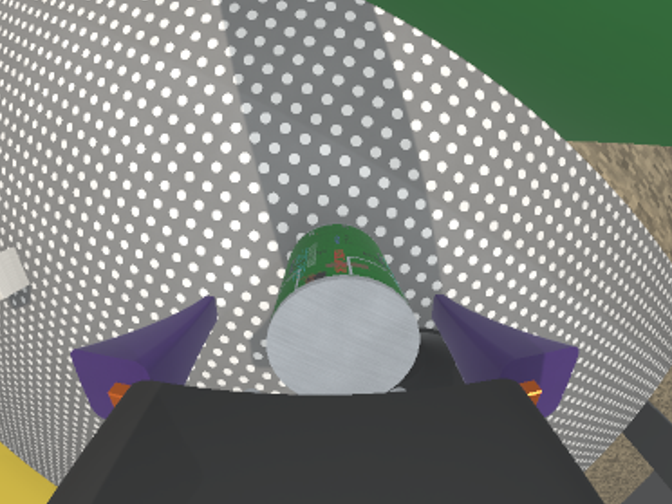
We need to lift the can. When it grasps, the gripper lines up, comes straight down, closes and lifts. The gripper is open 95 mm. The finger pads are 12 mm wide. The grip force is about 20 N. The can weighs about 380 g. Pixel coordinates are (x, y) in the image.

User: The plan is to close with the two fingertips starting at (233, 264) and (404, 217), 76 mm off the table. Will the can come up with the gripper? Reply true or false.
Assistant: false
